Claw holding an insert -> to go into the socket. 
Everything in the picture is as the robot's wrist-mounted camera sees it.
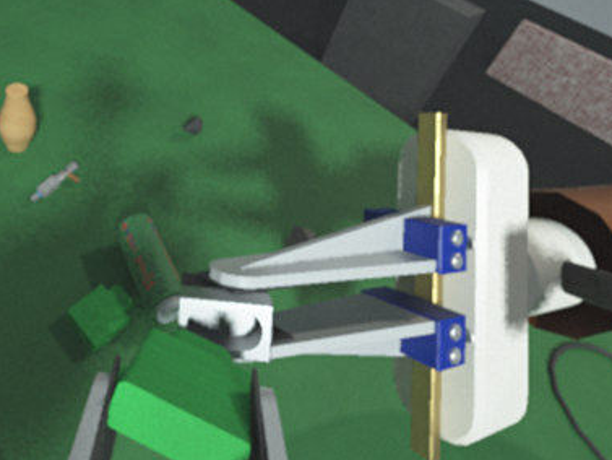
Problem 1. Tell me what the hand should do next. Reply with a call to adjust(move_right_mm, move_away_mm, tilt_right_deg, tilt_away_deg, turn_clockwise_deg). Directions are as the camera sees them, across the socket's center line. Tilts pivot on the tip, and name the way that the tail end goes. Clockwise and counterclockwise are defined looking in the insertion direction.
adjust(6.8, -4.6, 7, 0, -16)

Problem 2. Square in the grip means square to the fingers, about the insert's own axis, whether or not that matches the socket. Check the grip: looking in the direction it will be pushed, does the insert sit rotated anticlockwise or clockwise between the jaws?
It sits rotated clockwise between the jaws.

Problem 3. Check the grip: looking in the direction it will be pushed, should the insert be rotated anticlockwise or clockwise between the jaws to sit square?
It should be rotated anticlockwise between the jaws.

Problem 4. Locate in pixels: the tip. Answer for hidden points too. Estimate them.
(199, 351)

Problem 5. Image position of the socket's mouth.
(224, 329)

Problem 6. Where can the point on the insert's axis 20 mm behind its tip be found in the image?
(187, 393)

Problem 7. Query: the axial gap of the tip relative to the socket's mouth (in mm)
2

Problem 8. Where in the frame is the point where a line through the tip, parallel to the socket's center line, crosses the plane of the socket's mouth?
(199, 348)

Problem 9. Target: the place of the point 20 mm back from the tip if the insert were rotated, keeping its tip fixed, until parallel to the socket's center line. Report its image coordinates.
(198, 393)
